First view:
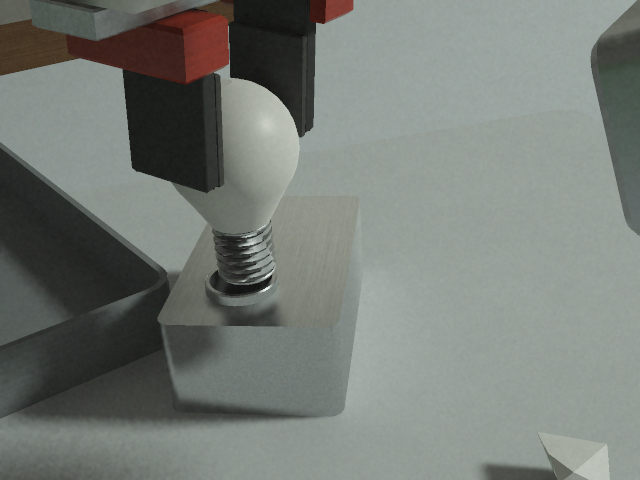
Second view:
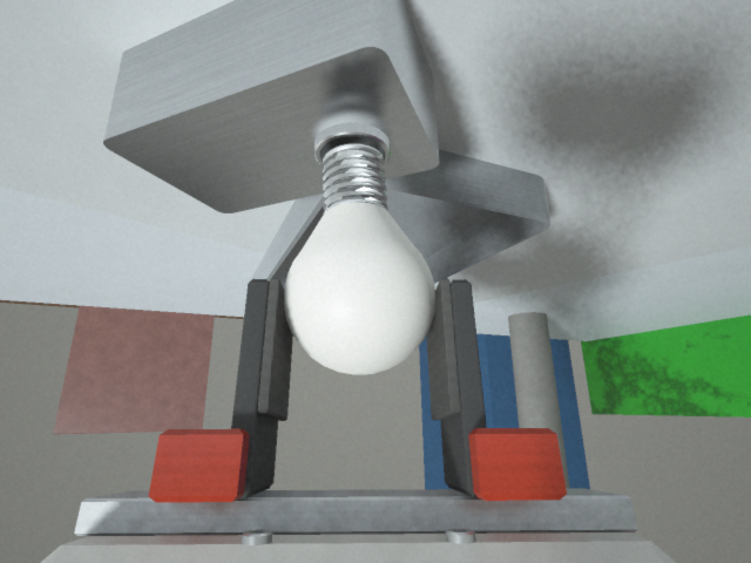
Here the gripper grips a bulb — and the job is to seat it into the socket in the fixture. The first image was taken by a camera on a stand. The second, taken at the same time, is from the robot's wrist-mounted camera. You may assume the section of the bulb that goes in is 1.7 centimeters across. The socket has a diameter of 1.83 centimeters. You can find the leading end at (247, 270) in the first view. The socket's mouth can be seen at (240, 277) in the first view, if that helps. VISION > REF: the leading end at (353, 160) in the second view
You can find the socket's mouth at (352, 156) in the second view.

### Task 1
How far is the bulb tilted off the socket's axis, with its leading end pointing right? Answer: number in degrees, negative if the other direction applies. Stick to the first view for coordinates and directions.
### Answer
1
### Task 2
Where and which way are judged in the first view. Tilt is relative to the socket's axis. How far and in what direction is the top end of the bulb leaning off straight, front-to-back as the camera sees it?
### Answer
3° toward the camera
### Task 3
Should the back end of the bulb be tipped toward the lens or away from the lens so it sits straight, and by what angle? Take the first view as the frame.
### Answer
Away from the lens, 3°
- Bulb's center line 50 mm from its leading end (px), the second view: (362, 346)
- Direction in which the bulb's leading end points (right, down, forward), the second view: [-0.05, -0.95, 0.31]
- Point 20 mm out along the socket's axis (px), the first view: (233, 215)
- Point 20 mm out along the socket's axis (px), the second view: (352, 222)
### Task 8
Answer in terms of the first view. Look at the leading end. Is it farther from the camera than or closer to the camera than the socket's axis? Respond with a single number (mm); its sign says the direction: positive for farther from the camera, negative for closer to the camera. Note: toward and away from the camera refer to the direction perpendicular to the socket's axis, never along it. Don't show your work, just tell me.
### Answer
-2.0
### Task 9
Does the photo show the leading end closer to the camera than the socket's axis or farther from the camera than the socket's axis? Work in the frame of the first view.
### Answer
Closer
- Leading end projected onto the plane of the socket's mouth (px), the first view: (248, 280)
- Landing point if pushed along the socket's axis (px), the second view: (353, 150)
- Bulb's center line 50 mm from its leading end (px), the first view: (225, 105)
